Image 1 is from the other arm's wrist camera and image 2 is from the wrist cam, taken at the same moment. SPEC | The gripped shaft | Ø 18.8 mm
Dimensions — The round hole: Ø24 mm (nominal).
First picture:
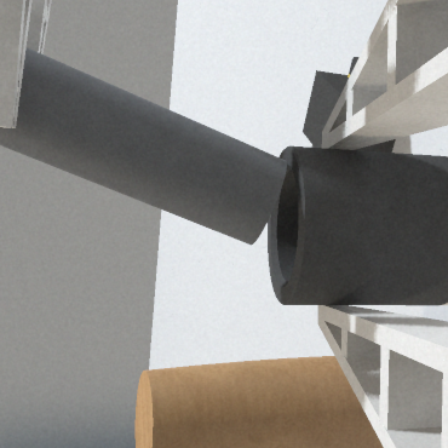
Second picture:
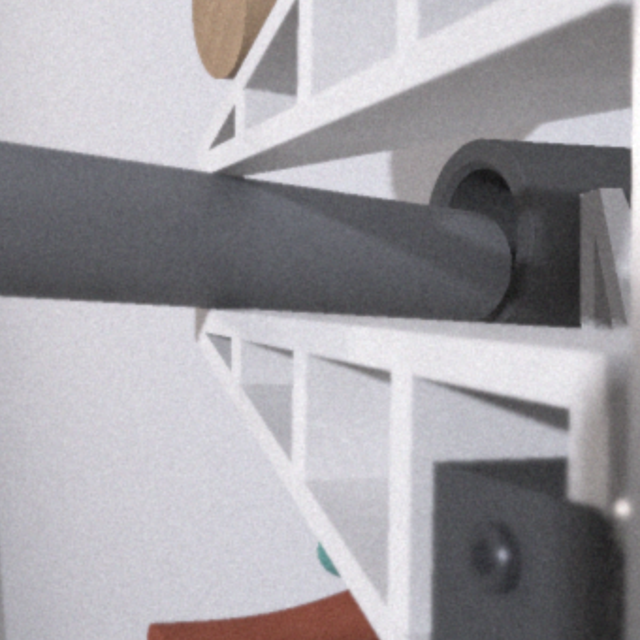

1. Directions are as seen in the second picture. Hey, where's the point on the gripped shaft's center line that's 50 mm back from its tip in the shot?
(237, 243)
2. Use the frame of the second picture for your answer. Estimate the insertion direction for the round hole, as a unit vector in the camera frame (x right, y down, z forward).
[0.96, 0.02, 0.29]
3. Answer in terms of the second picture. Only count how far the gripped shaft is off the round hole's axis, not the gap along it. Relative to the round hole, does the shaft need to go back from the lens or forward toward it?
Back from the lens, 5.3 mm.
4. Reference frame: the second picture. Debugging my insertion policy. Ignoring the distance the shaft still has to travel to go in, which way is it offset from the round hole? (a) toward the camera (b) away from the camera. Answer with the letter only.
a
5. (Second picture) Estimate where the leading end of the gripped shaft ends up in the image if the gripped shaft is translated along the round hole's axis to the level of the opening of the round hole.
(489, 267)
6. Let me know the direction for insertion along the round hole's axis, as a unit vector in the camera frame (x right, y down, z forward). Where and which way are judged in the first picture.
[0.96, 0.02, 0.28]
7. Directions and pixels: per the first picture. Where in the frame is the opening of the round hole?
(283, 225)
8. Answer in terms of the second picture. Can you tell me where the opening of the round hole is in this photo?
(472, 237)
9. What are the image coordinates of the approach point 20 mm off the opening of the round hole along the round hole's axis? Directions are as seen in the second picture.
(368, 234)
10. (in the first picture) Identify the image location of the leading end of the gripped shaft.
(267, 202)
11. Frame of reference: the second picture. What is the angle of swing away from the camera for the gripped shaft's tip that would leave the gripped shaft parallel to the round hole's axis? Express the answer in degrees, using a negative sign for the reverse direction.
-20
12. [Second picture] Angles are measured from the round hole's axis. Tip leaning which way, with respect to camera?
Away from the camera.
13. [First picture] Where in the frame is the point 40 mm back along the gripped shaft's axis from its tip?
(75, 122)
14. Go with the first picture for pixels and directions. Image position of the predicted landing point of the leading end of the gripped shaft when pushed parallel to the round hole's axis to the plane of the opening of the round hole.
(290, 203)
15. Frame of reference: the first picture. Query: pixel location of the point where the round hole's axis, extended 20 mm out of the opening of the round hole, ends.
(189, 222)
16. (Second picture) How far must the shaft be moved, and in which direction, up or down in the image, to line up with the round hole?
5.1 mm up
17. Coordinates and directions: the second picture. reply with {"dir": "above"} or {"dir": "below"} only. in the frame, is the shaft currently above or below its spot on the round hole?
{"dir": "below"}
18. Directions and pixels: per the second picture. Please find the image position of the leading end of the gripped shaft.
(464, 267)
